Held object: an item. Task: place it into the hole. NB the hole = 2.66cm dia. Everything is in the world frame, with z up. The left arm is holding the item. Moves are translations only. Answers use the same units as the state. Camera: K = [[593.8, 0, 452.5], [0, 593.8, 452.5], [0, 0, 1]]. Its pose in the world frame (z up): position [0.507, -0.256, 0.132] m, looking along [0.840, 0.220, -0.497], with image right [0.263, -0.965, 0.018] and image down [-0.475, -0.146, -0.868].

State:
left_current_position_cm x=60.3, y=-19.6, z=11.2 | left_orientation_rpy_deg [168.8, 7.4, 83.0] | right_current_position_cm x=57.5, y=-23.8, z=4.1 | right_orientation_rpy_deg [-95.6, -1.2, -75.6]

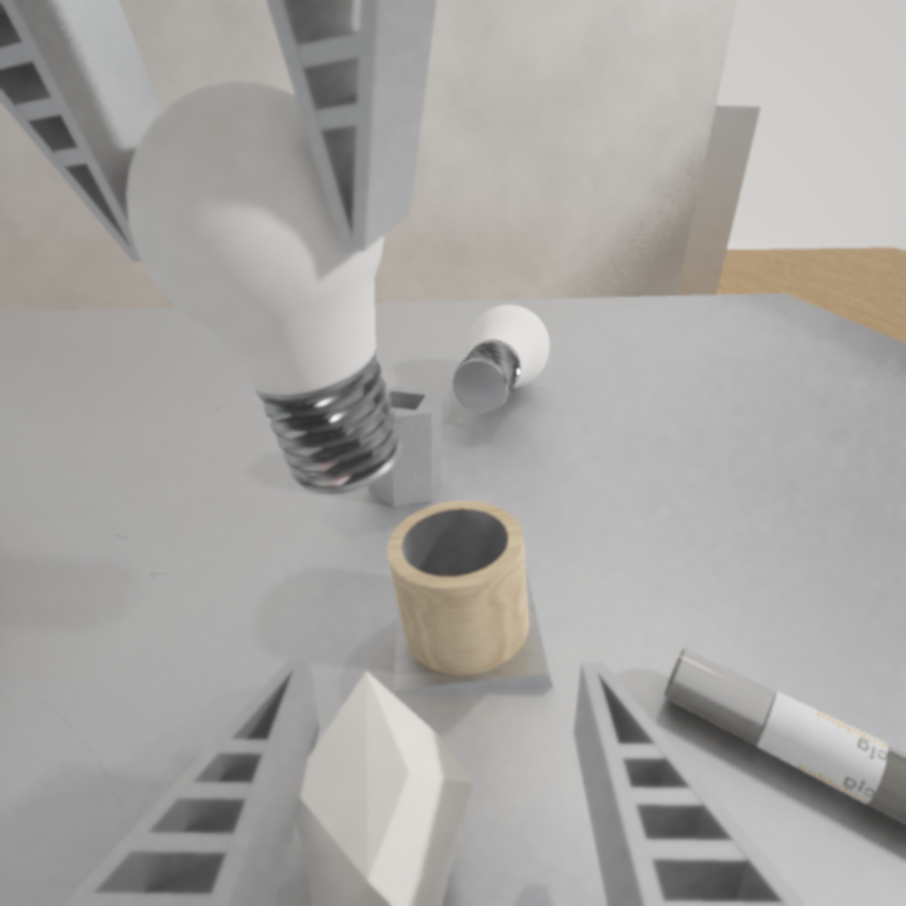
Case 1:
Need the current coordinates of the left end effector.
x=60.3, y=-19.6, z=11.2

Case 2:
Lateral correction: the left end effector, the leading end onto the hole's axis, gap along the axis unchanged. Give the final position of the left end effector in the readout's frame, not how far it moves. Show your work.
Now at x=60.3, y=-19.6, z=11.2
Move by x=0.6, y=-2.0, z=0.3
x: 60.3 + 0.6 = 60.9
y: -19.6 - 2.0 = -21.6
z: 11.2 + 0.3 = 11.5
So: x=60.9, y=-21.6, z=11.5

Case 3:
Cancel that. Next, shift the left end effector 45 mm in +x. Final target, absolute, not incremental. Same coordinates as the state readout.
x=64.8, y=-19.6, z=11.2
